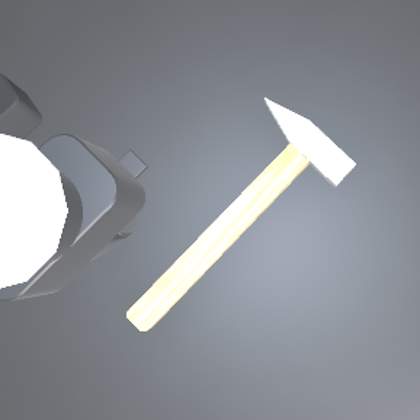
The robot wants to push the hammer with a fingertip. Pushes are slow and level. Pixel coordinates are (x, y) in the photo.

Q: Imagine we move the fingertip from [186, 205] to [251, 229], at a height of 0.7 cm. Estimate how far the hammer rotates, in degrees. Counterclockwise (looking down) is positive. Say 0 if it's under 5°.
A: 25
